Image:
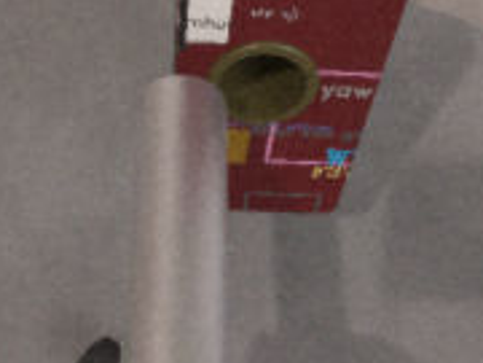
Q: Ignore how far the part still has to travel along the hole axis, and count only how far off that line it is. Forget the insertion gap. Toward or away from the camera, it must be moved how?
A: Away from the camera

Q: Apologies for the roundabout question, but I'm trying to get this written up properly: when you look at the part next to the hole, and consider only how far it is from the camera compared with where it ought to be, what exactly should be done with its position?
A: Move it farther from the camera

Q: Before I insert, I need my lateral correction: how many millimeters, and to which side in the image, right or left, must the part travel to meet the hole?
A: 16.5 mm, right
